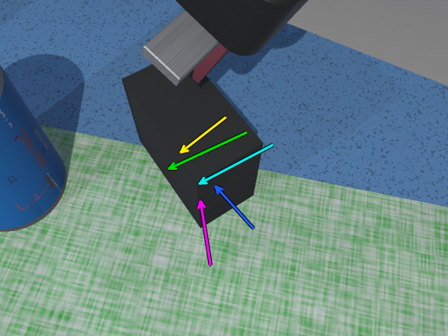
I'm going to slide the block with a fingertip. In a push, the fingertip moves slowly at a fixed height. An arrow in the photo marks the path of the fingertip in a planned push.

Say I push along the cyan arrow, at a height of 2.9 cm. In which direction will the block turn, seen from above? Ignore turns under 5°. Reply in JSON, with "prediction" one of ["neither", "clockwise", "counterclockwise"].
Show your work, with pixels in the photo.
The push goes from (272, 145) to (199, 183).
In the photo, it goes mostly left.
The center of mass is at (192, 141). Projected to the push's height, it's at (192, 147).
The push's line passes below the center of mass.
Pushing left, below the center of mass, turns it clockwise.
Answer: {"prediction": "clockwise"}
